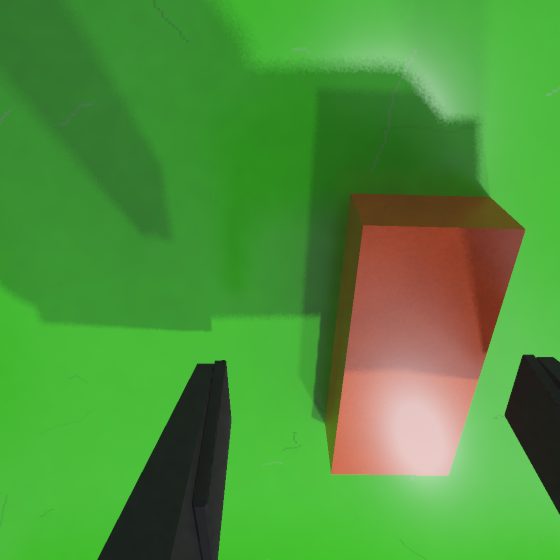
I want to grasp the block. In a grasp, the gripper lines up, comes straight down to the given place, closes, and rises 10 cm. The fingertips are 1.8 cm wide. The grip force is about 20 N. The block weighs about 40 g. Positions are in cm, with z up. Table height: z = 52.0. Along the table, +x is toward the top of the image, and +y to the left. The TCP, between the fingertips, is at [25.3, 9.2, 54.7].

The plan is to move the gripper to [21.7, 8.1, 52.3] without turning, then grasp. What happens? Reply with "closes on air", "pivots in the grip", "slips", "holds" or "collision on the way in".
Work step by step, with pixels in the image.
Open fingertips: [279, 424] and [487, 420]
Their height above the table: 0.3 cm
Way in: clear.
The fingers overlap it by 1.5 cm from their tips.
Width at the pads: 3.2 cm
Once gripped, the pads press on it head-on.
Weight: about 40 g
Center of mass: [403, 347], 3.3 cm horizontally from the middle of where it's gripped
The pads can hold that.
Answer: holds
